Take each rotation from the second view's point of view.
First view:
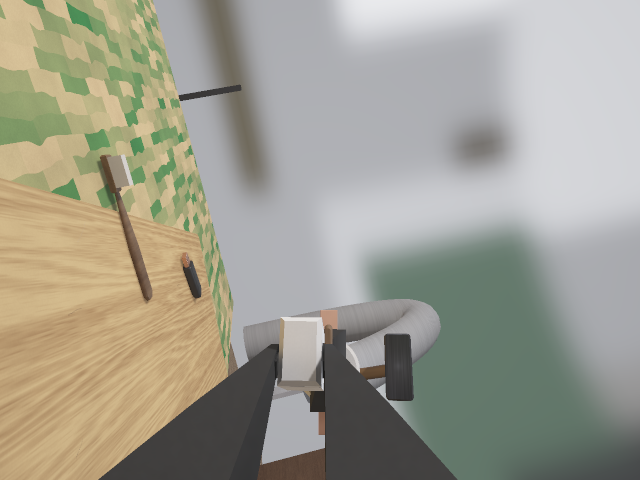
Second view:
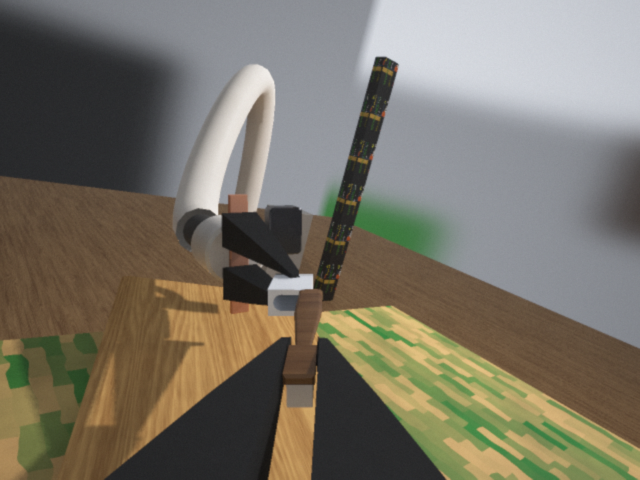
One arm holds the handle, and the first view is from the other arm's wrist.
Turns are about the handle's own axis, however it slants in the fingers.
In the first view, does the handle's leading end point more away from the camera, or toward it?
Toward
